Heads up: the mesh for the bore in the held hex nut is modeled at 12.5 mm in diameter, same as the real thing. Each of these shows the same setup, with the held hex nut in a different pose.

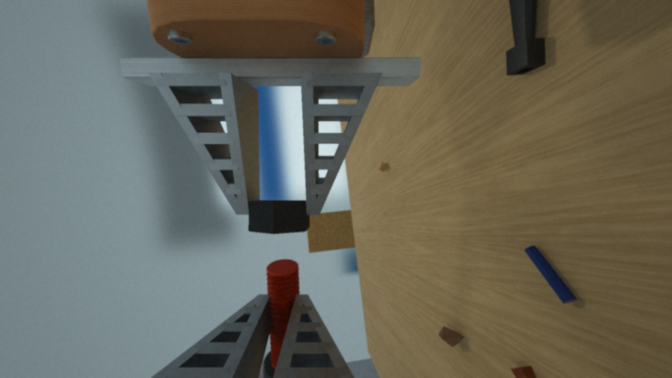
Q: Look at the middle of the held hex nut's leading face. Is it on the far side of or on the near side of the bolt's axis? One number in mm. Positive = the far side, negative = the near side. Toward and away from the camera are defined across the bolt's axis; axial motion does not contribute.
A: 0.0
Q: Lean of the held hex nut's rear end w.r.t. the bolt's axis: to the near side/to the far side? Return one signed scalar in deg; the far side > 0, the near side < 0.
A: 12.4
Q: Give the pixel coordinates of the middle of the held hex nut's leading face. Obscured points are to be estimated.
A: (280, 229)
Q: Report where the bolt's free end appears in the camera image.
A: (282, 266)
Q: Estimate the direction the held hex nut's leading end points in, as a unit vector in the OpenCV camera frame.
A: [0.00, 1.00, -0.03]

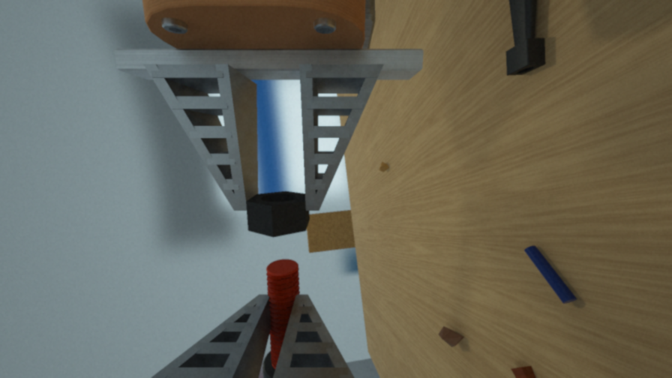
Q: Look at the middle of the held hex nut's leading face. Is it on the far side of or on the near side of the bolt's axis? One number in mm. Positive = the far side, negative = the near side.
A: 0.0
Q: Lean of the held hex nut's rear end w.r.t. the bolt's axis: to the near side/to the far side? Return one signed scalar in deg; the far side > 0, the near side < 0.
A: 0.0
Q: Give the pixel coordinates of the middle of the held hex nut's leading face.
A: (280, 225)
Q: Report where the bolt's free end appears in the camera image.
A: (282, 266)
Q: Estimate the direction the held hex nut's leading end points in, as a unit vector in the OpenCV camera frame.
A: [0.00, 0.98, 0.19]

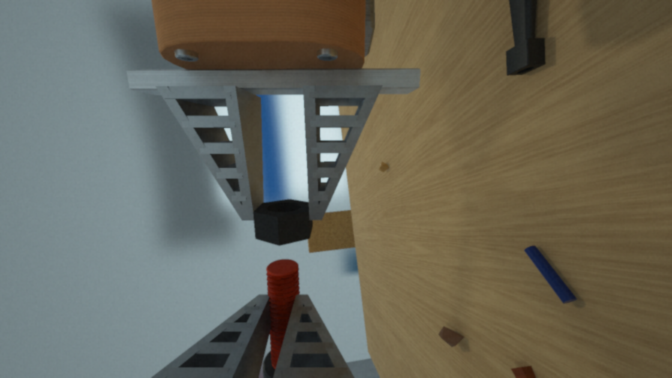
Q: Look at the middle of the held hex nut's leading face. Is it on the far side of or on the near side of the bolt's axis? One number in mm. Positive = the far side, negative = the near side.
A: 4.3
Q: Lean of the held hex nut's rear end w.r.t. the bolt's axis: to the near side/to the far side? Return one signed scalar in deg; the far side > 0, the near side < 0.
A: -1.6
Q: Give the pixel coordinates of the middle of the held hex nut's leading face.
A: (285, 233)
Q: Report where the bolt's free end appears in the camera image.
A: (282, 266)
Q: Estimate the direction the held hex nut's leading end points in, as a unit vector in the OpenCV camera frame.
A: [0.00, 0.97, 0.22]

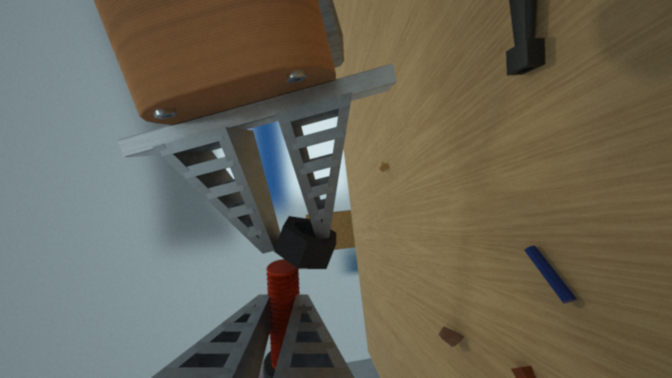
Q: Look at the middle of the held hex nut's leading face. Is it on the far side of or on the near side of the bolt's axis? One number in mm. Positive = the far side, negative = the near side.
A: 0.6
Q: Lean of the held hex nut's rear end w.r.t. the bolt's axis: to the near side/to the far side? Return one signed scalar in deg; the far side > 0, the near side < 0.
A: -4.4
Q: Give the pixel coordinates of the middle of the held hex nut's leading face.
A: (302, 253)
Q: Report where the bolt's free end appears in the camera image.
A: (282, 266)
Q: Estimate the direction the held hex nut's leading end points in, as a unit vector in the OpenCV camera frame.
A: [-0.34, 0.92, 0.19]

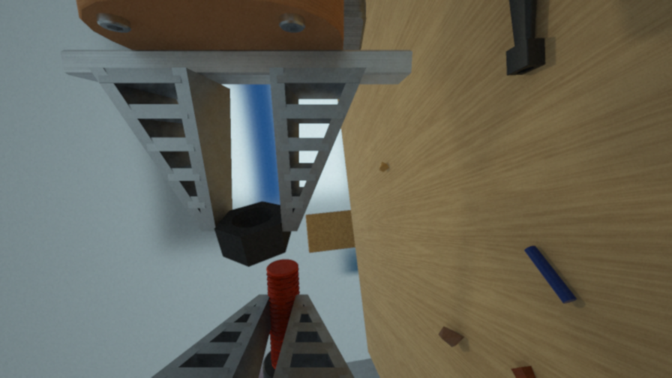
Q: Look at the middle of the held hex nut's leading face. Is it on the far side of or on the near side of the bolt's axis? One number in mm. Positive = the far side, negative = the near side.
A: -6.5
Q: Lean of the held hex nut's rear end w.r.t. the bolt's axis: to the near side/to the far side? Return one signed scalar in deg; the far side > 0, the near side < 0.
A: -10.2
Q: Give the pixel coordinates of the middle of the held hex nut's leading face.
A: (259, 244)
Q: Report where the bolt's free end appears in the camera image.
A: (282, 266)
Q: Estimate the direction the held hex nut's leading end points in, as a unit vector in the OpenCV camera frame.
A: [0.08, 0.92, 0.39]

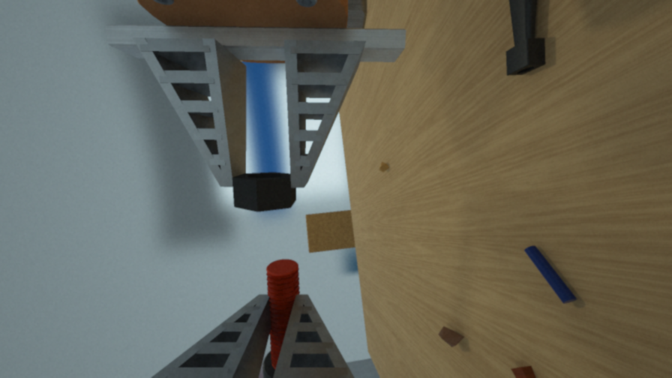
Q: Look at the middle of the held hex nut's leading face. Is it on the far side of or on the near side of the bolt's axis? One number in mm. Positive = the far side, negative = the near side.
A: 3.9
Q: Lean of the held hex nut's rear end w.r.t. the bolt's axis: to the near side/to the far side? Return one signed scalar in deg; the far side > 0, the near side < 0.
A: 0.7
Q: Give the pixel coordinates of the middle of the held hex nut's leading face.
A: (267, 203)
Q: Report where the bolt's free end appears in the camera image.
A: (282, 266)
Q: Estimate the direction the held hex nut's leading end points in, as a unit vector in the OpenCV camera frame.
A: [-0.01, 0.98, 0.18]

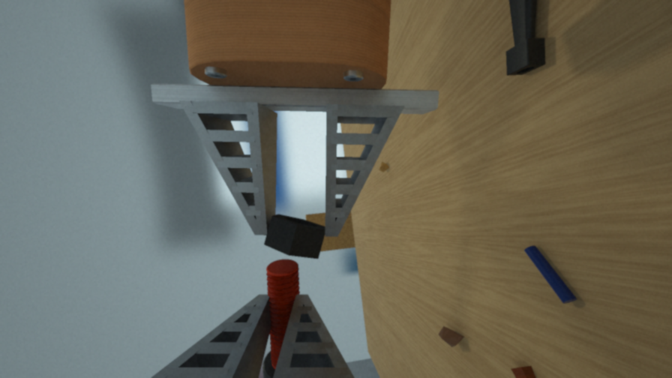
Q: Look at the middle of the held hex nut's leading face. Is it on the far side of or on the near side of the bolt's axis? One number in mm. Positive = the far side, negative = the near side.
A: 0.0
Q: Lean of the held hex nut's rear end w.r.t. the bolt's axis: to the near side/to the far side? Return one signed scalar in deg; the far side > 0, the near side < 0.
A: 10.7
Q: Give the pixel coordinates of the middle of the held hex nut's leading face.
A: (293, 248)
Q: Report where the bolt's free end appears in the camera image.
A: (282, 266)
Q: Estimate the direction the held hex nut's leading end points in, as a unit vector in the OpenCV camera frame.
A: [-0.26, 0.96, -0.05]

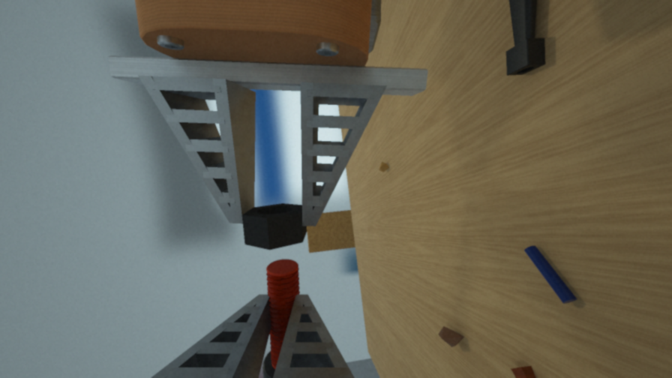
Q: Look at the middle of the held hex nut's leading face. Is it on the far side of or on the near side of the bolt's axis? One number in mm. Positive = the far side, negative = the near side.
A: -1.2
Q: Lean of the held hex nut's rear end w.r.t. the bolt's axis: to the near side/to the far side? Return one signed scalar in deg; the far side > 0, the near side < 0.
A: 3.3
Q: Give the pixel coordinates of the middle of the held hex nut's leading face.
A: (277, 238)
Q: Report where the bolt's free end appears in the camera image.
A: (282, 266)
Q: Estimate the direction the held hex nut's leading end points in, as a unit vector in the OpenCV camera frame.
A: [0.04, 0.99, 0.15]
